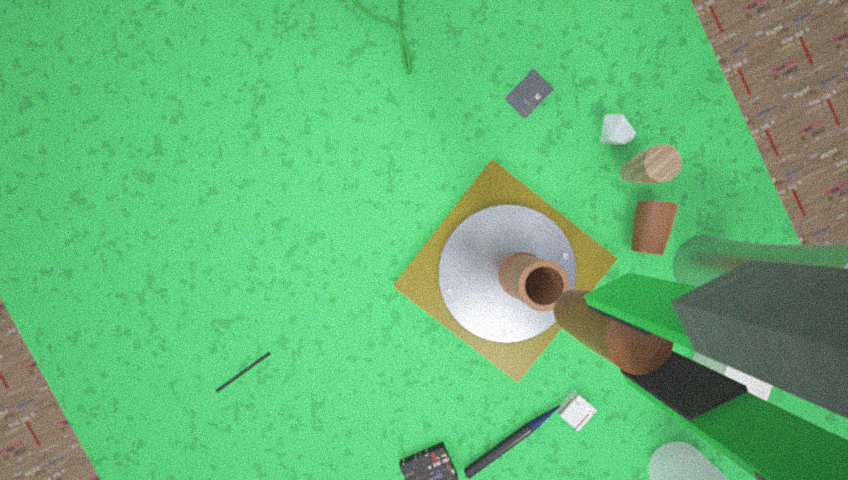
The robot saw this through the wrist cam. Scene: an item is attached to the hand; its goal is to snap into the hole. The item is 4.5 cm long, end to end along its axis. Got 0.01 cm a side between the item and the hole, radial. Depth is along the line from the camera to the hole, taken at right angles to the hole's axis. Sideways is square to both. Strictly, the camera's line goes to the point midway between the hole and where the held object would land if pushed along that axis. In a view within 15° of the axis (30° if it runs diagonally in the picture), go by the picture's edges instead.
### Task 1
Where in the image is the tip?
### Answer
(573, 310)

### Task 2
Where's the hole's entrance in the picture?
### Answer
(544, 285)

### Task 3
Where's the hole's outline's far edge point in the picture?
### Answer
(561, 294)

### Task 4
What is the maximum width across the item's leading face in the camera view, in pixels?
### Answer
43

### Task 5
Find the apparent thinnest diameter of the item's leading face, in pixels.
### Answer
40

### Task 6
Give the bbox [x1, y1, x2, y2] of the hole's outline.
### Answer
[524, 266, 563, 305]

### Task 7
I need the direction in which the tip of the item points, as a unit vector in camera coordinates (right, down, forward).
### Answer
[-0.10, -0.01, 0.99]

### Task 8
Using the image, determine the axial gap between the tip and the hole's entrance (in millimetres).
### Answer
52

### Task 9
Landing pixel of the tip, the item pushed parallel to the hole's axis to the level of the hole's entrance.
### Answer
(537, 291)

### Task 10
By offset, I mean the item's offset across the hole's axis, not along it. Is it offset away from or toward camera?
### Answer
Toward

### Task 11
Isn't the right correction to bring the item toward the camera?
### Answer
No

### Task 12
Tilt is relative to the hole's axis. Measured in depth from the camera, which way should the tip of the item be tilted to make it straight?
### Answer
Away from the camera

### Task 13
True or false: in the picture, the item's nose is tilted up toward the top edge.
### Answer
False

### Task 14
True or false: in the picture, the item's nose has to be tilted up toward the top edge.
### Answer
True

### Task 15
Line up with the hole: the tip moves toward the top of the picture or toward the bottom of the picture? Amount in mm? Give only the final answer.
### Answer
5 mm up

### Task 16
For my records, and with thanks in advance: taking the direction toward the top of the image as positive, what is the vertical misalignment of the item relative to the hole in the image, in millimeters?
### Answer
-5 mm
